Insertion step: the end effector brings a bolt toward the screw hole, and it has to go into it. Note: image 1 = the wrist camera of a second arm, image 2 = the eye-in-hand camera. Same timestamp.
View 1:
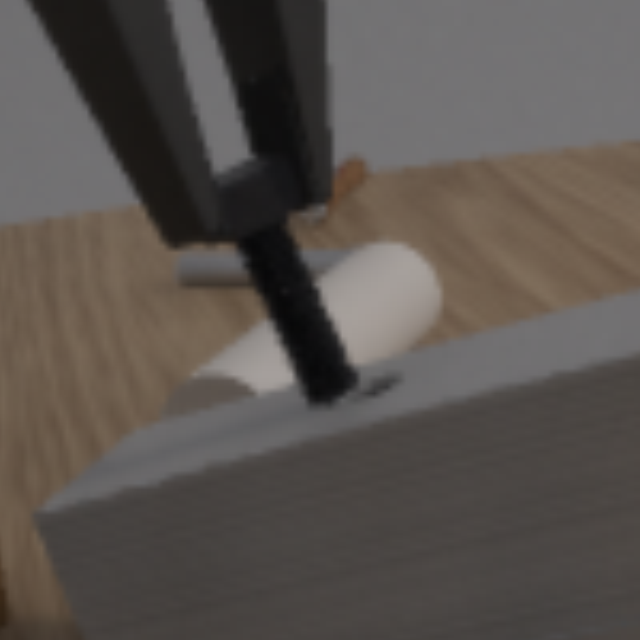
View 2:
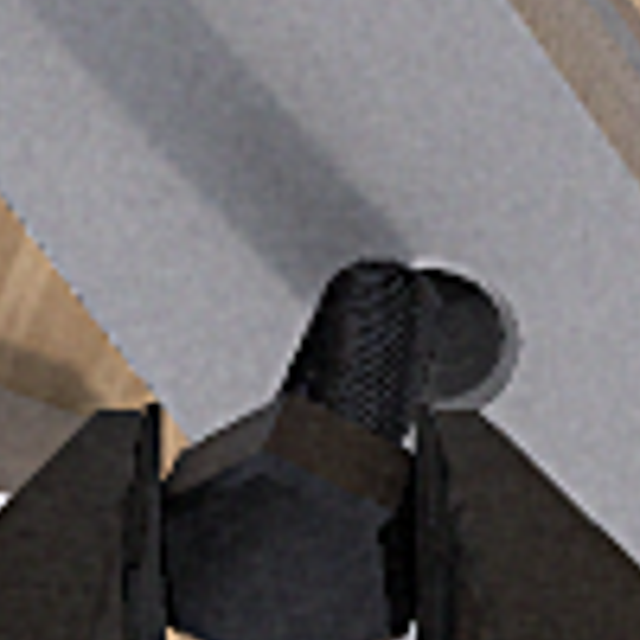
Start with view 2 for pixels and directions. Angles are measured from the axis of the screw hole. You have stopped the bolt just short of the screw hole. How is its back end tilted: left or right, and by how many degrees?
Left, 6°

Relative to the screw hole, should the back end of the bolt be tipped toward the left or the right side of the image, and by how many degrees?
Toward the right side, 6 degrees
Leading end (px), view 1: (333, 392)
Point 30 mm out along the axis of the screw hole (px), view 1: (286, 181)
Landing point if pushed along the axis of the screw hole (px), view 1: (336, 399)
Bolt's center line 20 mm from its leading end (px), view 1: (273, 260)
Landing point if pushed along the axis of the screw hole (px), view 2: (384, 305)
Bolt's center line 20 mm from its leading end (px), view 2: (323, 462)
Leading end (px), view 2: (383, 312)
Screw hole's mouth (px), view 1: (363, 390)

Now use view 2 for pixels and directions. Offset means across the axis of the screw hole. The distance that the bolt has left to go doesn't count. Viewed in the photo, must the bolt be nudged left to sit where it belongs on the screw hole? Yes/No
No

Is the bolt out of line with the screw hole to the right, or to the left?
left
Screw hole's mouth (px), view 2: (430, 342)

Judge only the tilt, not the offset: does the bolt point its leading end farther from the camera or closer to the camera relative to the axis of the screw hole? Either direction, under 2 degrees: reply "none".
Closer

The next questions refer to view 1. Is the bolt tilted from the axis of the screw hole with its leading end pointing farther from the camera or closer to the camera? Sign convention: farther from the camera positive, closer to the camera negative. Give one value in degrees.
5

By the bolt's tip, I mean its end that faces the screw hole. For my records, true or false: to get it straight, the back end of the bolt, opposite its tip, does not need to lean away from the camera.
False
